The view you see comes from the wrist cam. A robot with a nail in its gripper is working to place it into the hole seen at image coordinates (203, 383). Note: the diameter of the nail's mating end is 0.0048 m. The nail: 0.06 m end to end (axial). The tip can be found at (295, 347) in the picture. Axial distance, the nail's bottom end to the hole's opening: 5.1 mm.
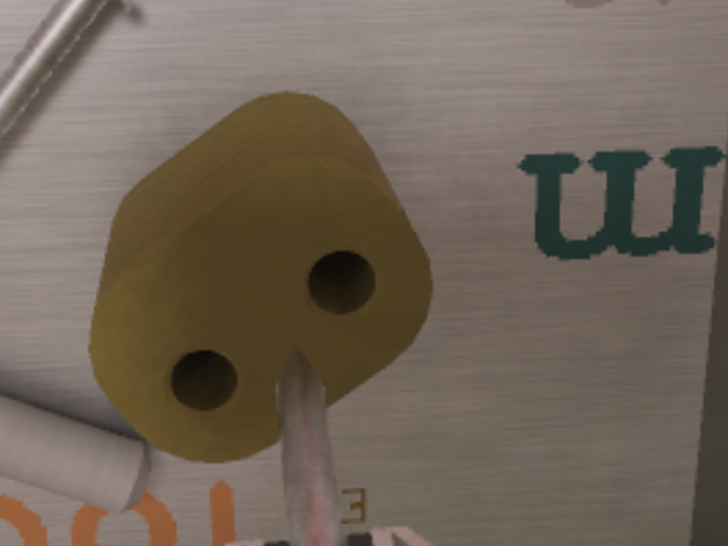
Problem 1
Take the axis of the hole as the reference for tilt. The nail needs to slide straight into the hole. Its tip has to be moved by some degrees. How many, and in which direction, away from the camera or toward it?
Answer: 11 degrees, away from the camera.
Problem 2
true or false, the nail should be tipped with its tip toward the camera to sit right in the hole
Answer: false
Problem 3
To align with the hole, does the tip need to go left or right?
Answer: left
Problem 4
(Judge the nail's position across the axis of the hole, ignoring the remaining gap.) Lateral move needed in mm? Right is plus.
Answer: -10.3 mm
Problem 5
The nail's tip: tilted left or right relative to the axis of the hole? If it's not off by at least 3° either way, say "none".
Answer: none
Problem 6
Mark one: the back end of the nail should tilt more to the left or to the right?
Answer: right
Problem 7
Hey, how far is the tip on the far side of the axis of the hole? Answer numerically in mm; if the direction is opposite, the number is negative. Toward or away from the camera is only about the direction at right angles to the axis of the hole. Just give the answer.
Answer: -5.6
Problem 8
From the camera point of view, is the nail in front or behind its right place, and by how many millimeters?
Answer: In front, 5.6 mm
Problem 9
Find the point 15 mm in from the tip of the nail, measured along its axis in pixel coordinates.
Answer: (304, 435)
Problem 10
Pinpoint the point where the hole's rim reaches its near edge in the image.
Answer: (200, 352)
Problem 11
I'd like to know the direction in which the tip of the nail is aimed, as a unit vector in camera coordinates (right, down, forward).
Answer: [-0.07, -0.51, 0.86]
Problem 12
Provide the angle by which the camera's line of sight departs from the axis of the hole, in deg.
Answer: 25
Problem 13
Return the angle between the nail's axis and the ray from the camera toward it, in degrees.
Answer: 34
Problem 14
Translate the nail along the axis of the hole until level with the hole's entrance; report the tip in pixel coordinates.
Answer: (291, 328)
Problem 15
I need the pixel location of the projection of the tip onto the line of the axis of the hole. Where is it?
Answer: (204, 403)
